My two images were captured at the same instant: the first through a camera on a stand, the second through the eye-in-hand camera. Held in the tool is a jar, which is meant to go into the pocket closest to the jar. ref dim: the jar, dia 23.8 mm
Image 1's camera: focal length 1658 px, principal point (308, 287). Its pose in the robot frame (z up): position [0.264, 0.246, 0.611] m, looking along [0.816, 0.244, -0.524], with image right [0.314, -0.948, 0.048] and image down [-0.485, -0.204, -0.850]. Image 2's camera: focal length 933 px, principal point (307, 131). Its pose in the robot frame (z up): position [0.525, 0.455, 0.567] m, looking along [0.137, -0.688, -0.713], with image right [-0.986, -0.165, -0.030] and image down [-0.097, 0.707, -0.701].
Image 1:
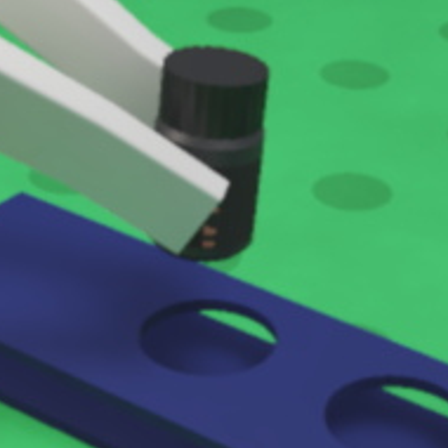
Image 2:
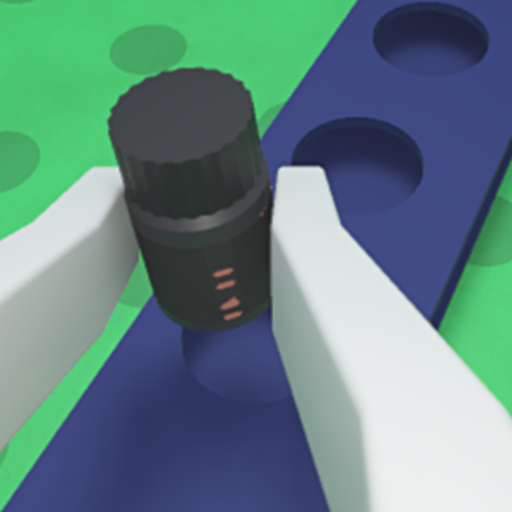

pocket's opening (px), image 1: (207, 336)
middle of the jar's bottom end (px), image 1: (198, 240)
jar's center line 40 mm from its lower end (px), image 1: (215, 72)
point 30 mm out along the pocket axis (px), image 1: (210, 220)
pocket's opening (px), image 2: (258, 331)
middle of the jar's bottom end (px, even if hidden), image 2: (220, 284)
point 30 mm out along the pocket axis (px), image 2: (247, 239)
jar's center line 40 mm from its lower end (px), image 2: (182, 120)
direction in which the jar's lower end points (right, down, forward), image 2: [0.09, 0.74, 0.66]
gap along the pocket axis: 21.3 mm
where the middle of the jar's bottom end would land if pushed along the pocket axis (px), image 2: (230, 347)
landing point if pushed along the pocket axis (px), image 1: (197, 321)
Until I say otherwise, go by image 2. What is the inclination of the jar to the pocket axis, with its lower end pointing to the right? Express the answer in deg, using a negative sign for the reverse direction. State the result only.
+3
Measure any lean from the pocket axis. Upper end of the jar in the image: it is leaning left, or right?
left
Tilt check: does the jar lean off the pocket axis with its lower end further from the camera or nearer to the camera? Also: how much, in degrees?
nearer, 4°
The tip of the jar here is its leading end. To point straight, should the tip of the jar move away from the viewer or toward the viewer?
away
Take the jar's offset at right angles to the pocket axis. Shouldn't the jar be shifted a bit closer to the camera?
No
